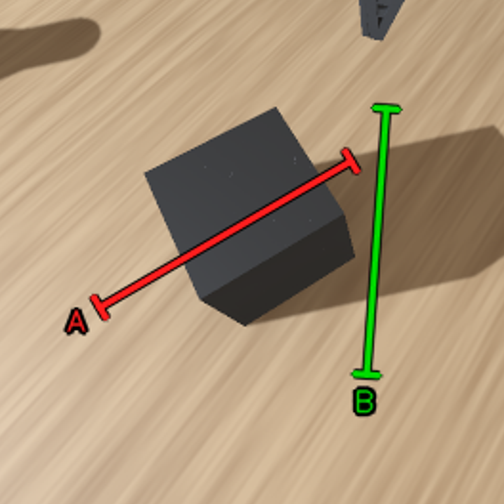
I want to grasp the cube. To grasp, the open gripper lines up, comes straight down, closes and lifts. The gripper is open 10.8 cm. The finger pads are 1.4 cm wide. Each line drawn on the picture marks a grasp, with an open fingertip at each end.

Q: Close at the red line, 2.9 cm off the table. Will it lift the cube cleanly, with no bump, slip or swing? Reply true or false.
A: true
